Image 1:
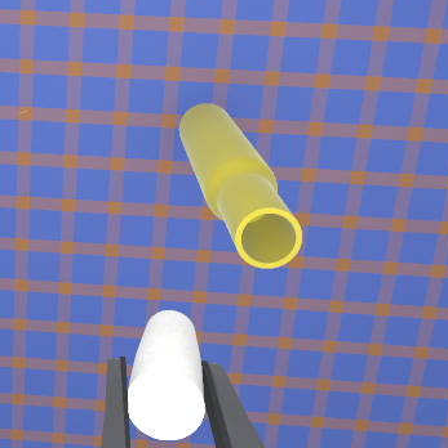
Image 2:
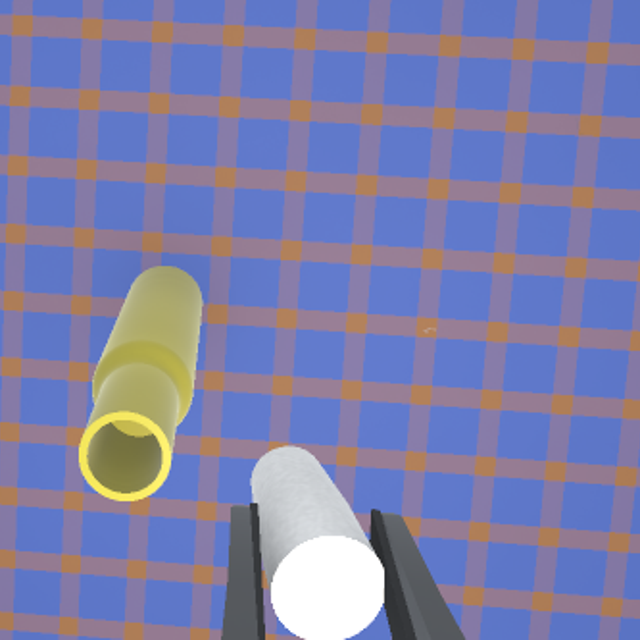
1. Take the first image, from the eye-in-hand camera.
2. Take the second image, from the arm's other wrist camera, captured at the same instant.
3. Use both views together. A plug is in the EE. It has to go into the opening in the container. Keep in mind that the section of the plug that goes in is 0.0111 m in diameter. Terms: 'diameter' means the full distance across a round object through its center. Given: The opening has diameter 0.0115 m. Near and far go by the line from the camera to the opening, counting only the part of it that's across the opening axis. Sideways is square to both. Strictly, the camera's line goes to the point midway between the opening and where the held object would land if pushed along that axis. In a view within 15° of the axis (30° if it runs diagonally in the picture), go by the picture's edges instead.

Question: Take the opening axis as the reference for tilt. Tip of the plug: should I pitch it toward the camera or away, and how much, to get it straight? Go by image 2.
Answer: Away, 3.2°
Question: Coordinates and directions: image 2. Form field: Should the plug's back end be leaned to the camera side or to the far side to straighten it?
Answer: The back end should be leaned 3.2° to the camera side.
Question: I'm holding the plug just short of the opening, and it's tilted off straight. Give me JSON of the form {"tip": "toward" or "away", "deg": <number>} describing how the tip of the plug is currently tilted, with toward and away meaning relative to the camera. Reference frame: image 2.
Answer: {"tip": "toward", "deg": 3.2}
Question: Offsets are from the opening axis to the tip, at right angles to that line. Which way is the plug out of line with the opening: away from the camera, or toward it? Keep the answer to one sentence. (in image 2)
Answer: It is out of line toward the camera.
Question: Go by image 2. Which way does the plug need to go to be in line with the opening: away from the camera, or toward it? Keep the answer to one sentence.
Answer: It needs to go away from the camera.
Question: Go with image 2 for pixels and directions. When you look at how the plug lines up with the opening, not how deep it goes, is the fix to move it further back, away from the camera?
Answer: Yes
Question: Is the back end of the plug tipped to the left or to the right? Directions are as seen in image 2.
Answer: right
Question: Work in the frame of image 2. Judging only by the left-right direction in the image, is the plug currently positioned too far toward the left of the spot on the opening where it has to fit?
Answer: No
